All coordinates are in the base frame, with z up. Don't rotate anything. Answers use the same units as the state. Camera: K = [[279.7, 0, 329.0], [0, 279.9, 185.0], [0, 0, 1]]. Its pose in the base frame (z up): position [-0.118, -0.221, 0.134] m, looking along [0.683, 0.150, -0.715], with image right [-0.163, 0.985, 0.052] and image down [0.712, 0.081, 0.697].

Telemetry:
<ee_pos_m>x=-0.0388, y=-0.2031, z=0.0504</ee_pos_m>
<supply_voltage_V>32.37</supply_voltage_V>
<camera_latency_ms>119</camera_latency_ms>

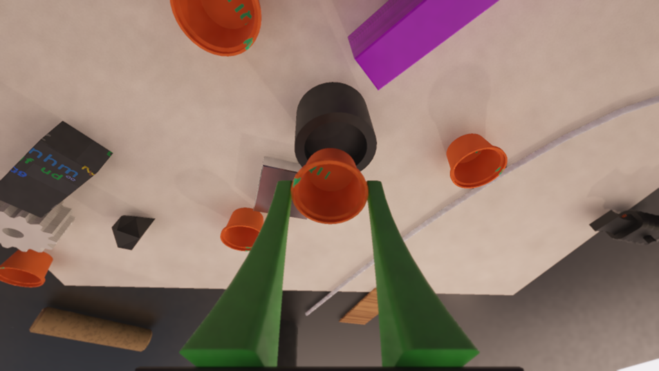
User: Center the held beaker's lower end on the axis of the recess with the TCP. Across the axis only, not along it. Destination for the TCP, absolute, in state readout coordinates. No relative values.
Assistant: x=-0.0440, y=-0.2011, z=0.0504
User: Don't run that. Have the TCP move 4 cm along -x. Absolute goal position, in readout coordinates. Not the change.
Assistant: x=-0.0788, y=-0.2031, z=0.0504
